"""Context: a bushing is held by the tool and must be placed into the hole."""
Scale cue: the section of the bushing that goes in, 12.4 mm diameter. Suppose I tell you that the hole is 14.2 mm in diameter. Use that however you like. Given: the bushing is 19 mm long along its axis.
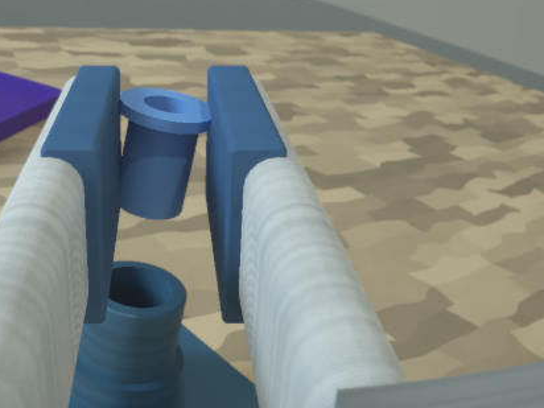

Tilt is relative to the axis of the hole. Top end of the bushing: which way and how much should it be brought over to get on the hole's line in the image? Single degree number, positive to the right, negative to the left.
-2.1°
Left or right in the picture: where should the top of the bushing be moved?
Left
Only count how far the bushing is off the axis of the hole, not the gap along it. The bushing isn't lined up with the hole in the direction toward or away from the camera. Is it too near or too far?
Too far
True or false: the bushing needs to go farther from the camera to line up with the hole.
False
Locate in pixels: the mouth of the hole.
(135, 286)
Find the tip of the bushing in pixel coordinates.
(148, 203)
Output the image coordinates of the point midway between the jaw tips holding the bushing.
(163, 134)
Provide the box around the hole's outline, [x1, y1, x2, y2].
[98, 266, 173, 308]
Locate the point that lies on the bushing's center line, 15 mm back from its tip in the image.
(163, 126)
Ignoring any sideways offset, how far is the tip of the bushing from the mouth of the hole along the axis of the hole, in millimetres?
17.4 mm
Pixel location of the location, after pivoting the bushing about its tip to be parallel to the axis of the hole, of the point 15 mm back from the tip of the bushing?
(160, 125)
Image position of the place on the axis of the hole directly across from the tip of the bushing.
(148, 206)
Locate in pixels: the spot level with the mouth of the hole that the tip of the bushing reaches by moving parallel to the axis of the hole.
(135, 283)
